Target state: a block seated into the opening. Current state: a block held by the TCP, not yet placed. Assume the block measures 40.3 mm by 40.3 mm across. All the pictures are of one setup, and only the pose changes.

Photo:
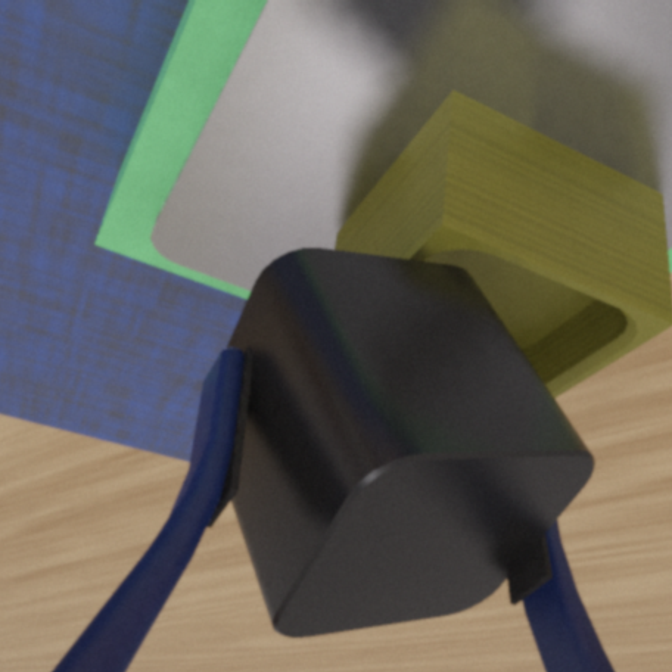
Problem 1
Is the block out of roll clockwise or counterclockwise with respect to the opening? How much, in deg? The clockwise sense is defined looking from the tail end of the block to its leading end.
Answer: 0°
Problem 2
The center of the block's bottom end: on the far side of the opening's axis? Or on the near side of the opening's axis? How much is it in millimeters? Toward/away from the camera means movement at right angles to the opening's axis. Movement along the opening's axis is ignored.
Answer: Near side, 14 mm
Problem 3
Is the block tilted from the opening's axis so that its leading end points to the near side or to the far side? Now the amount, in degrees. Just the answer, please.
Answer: Far side, 12°
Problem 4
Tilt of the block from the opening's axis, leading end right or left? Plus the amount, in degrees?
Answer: Left, 27°
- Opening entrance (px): (485, 339)

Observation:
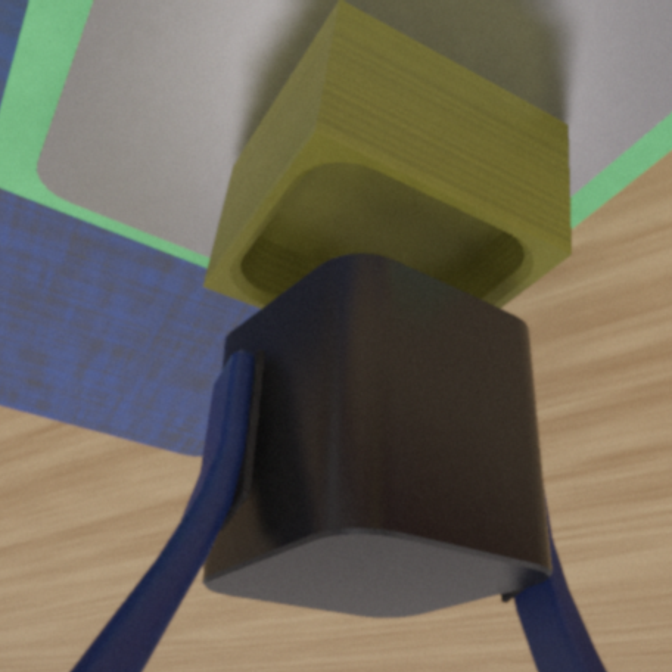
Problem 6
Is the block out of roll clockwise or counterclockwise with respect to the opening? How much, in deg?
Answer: Clockwise, 9°
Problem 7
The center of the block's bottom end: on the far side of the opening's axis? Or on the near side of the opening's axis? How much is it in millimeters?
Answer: Near side, 2 mm
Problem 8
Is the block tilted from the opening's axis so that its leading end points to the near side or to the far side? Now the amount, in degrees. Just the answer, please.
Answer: Near side, 3°
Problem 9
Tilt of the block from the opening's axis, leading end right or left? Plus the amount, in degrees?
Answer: Left, 6°
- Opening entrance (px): (377, 271)

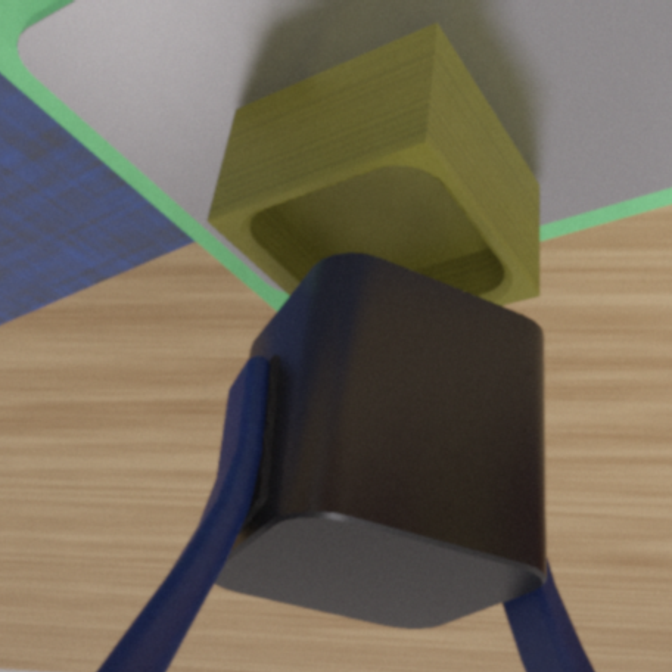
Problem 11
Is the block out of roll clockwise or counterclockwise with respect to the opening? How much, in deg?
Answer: Counterclockwise, 31°
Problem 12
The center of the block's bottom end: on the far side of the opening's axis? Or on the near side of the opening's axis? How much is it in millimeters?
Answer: Near side, 14 mm
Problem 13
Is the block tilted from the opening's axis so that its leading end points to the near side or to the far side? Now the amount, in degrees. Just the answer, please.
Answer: 0°
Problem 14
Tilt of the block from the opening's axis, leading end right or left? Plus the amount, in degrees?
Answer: 0°
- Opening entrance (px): (378, 260)

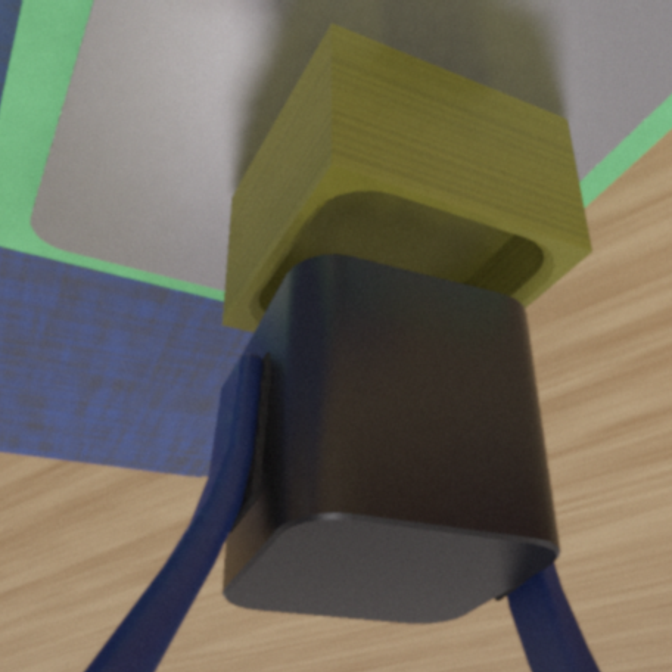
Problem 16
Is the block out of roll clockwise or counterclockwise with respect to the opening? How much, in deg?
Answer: Counterclockwise, 4°
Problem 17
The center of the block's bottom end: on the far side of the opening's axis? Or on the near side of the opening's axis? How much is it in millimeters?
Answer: Near side, 2 mm
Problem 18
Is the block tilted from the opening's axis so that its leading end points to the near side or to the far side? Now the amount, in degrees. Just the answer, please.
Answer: Far side, 2°
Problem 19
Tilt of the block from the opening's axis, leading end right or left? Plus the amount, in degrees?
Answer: 0°
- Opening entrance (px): (398, 290)

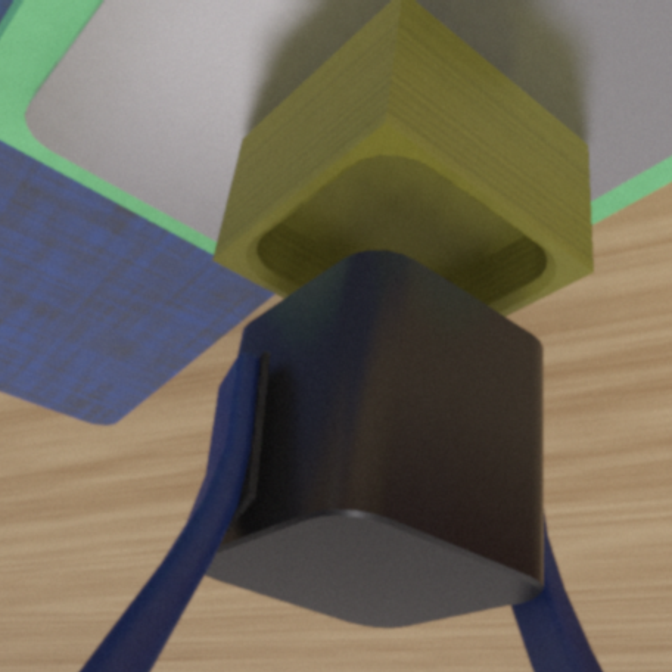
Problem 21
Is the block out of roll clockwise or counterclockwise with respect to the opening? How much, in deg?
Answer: 0°
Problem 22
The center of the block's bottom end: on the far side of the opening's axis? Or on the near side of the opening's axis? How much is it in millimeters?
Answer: 0 mm
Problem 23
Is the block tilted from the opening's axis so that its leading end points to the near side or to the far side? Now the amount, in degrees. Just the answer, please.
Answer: 0°
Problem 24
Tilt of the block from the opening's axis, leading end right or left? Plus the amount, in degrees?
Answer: 0°
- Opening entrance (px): (399, 266)

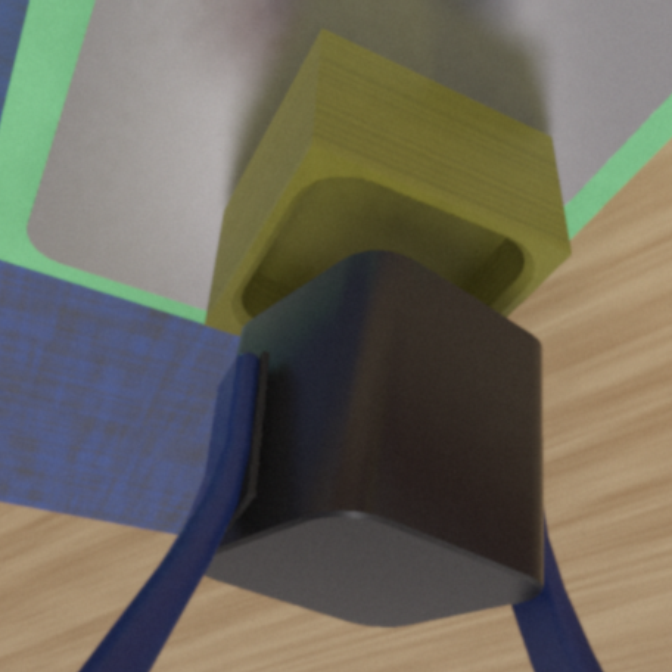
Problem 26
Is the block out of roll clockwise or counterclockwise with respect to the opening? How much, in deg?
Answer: Clockwise, 13°
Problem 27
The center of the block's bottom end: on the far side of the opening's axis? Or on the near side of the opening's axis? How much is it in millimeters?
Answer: Near side, 1 mm
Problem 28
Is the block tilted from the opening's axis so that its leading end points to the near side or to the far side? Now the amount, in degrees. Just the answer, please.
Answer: Near side, 6°
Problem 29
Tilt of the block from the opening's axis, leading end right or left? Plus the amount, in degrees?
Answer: Right, 5°
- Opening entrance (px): (379, 291)

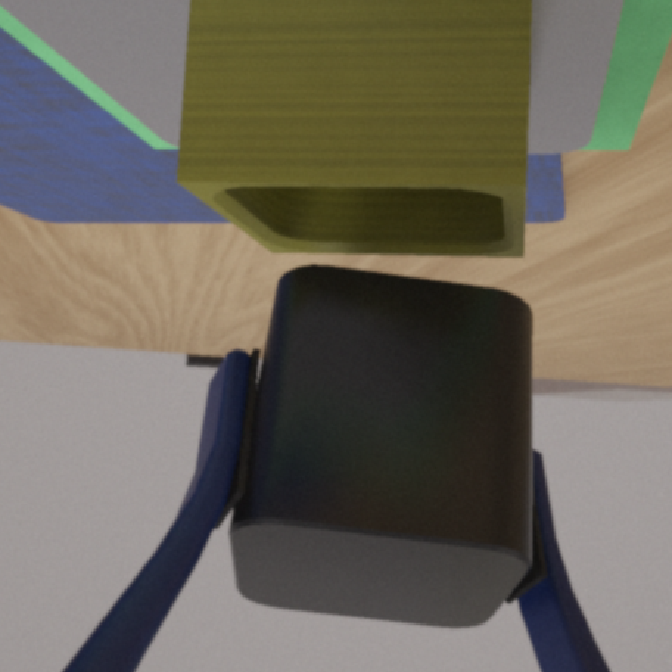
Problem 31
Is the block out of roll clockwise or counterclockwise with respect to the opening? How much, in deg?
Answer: Clockwise, 13°
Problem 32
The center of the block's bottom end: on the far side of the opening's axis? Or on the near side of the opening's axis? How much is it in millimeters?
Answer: Far side, 7 mm
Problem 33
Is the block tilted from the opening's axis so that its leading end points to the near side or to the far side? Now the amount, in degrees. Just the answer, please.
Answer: Far side, 26°
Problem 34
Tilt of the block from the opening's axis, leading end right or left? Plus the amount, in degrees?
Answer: Right, 3°
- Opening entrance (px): (374, 225)
